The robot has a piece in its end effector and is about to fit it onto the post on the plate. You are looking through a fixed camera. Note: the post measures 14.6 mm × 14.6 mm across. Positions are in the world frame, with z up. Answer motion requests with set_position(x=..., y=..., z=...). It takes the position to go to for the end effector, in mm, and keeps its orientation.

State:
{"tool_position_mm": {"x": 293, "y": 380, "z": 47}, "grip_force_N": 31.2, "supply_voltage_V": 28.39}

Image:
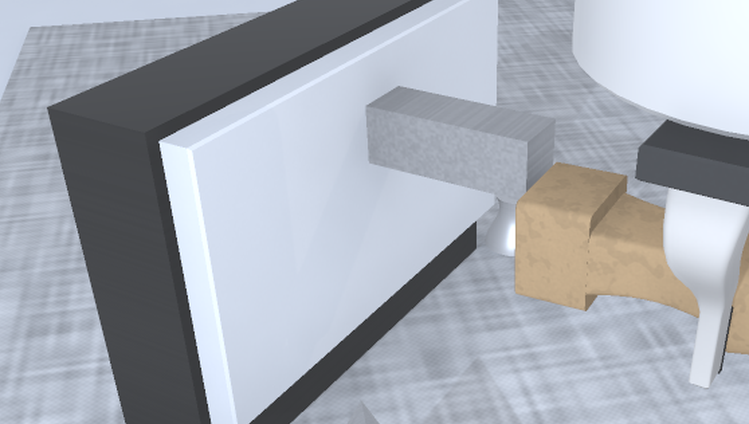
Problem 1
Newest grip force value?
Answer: 31.2 N
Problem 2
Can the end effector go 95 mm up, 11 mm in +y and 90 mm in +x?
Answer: set_position(x=383, y=391, z=142)
